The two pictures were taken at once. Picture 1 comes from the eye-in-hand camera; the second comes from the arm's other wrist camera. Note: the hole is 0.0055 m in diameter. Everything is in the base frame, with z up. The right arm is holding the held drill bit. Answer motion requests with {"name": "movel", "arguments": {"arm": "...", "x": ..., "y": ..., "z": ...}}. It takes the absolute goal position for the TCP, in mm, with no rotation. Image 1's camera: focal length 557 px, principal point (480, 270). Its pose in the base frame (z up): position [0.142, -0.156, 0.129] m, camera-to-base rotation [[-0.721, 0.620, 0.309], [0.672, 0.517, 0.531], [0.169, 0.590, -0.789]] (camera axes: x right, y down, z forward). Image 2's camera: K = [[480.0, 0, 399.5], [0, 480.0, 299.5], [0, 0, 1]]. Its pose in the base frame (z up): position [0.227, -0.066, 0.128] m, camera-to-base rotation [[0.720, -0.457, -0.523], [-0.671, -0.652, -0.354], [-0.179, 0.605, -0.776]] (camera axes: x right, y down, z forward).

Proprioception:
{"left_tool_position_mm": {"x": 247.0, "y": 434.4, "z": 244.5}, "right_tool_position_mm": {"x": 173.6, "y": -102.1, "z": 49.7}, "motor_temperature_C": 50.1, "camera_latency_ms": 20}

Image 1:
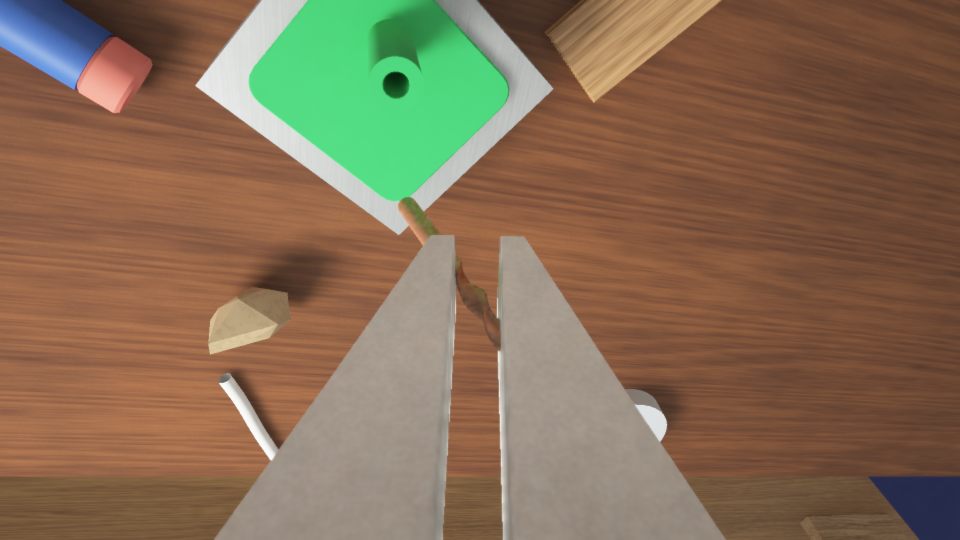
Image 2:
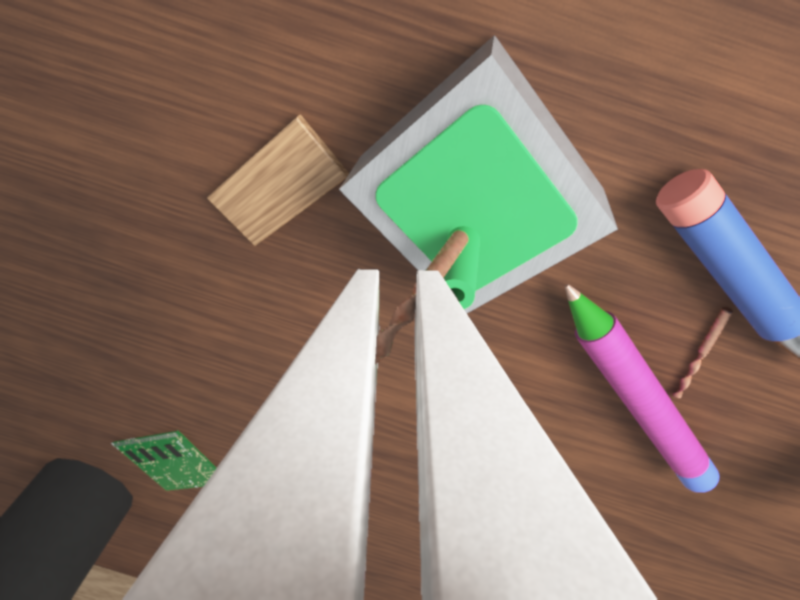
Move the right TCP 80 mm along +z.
{"name": "movel", "arguments": {"arm": "right", "x": 173.6, "y": -102.1, "z": 129.7}}
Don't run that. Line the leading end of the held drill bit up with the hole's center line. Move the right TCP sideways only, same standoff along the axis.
{"name": "movel", "arguments": {"arm": "right", "x": 157.1, "y": -119.3, "z": 49.7}}
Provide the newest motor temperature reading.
50.1 C
